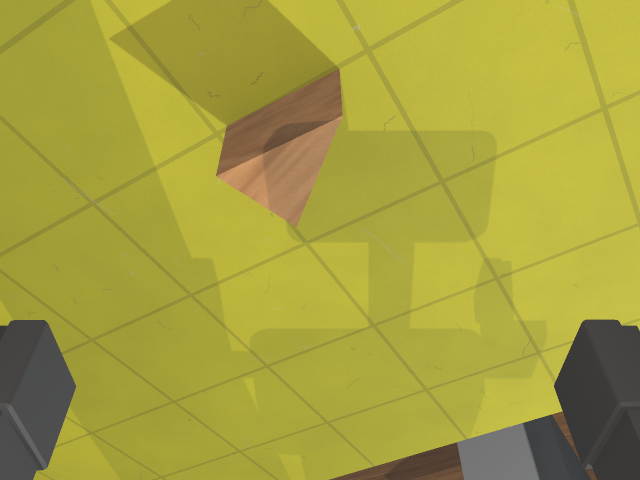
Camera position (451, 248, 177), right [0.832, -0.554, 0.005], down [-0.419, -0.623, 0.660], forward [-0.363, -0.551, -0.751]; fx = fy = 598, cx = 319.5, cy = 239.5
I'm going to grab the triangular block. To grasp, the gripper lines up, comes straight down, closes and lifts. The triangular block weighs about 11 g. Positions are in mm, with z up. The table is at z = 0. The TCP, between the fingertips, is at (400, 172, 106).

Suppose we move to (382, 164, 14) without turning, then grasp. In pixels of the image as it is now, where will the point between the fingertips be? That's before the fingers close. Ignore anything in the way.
(284, 160)

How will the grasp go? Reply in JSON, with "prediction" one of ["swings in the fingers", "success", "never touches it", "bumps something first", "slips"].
{"prediction": "success"}

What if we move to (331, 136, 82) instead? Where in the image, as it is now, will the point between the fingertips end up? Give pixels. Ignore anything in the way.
(191, 433)

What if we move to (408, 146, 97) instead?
(413, 369)

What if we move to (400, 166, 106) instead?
(332, 369)

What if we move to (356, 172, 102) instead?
(151, 411)

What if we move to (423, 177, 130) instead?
(430, 418)

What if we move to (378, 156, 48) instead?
(284, 249)

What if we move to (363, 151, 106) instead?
(235, 456)
